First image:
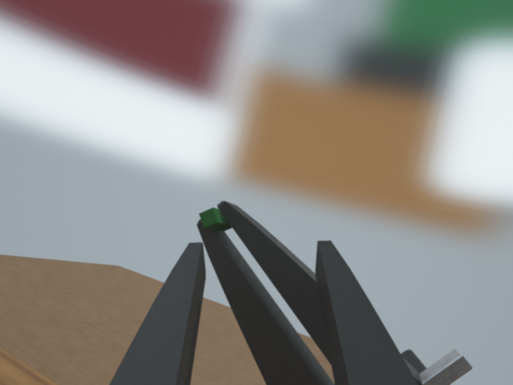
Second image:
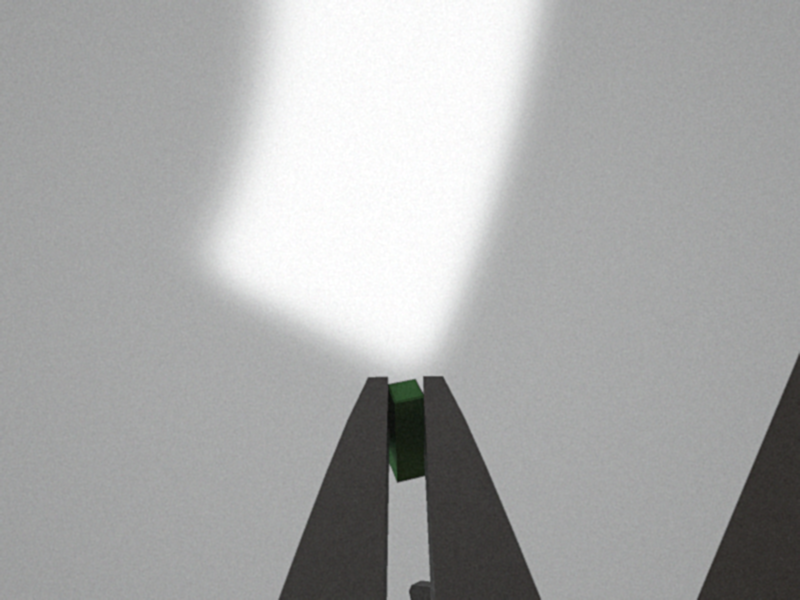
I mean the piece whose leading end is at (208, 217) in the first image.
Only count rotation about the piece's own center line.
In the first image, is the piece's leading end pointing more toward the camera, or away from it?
Toward
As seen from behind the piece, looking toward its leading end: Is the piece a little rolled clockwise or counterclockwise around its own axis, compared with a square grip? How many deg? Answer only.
Counterclockwise, 17 degrees
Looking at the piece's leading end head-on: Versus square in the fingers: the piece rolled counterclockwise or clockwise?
Clockwise
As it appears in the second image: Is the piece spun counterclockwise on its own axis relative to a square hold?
Yes
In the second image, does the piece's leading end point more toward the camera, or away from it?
Away
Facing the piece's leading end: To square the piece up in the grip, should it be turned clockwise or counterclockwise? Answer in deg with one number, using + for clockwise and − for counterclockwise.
-17
